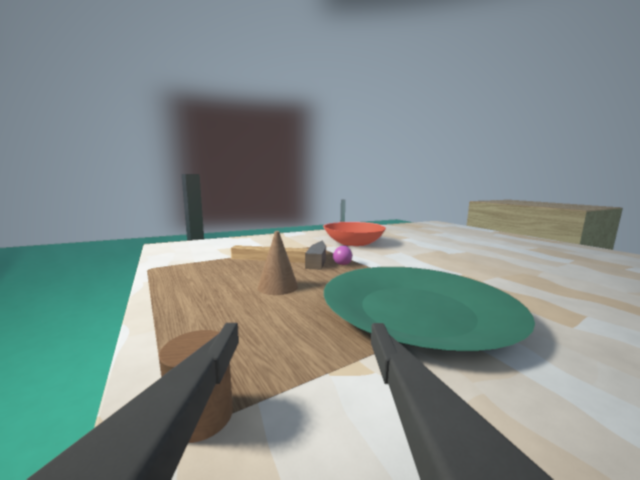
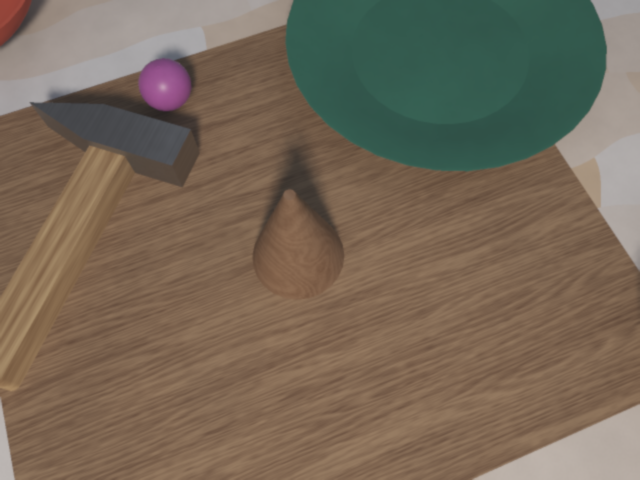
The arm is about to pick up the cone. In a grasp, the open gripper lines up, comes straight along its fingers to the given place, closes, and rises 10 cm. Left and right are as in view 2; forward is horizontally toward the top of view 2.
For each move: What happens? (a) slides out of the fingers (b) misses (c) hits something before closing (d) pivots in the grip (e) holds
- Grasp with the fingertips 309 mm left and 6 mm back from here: b
